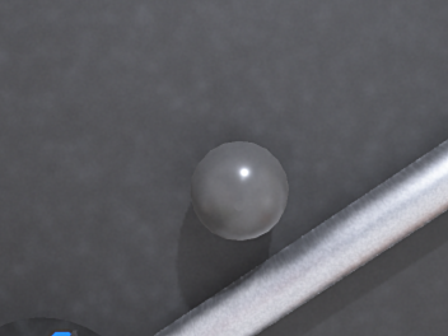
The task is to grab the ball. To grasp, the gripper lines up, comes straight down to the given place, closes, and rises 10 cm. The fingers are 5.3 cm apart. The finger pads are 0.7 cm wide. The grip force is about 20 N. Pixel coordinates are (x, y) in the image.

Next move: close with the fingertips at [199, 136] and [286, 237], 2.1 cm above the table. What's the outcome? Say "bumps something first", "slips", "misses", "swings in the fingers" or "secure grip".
secure grip
